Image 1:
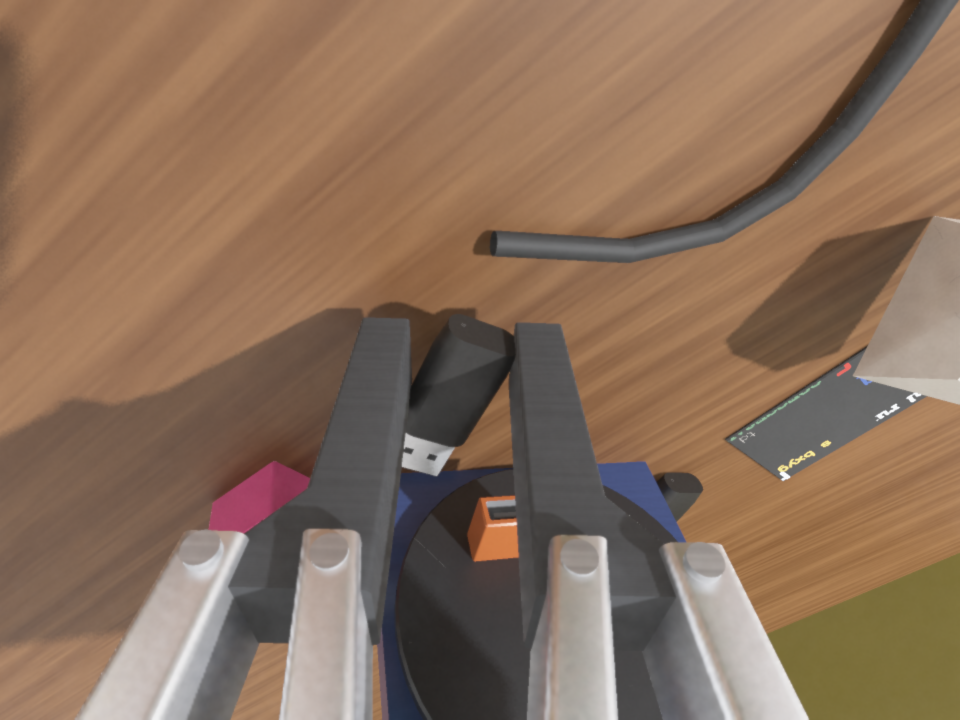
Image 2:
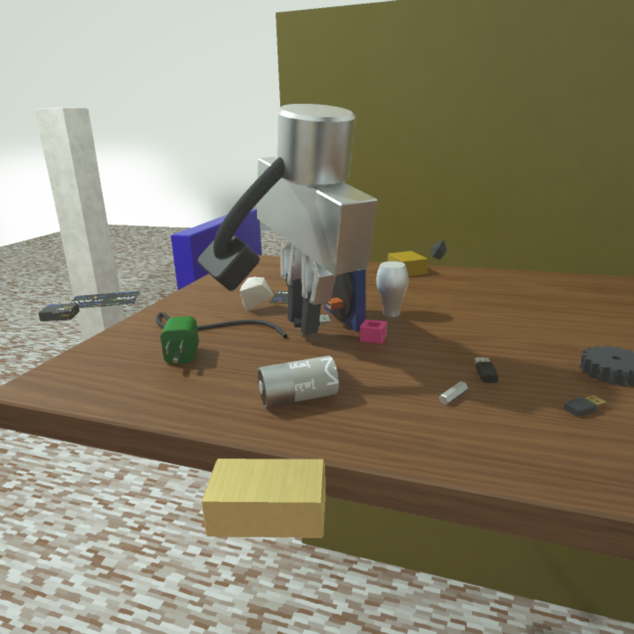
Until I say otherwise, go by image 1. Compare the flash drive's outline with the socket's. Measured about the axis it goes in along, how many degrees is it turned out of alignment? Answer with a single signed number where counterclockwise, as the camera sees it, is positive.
-11.6 degrees
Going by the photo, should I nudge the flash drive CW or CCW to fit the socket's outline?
Nudge it 11.6° CCW.
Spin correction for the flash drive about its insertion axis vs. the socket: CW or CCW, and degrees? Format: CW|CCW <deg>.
CCW 11.6
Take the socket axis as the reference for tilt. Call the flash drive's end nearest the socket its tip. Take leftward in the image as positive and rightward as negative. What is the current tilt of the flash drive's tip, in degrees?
12.3°
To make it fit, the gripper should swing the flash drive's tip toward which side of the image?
Right
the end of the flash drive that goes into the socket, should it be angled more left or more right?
right
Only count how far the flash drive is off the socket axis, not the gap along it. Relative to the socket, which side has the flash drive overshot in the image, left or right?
Left
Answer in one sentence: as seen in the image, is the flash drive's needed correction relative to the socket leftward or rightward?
Its needed correction is rightward.
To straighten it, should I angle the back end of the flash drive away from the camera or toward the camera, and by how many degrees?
Toward the camera, 4.6 degrees
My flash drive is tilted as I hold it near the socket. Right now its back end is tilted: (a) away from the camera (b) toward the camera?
a
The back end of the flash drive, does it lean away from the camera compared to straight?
Yes
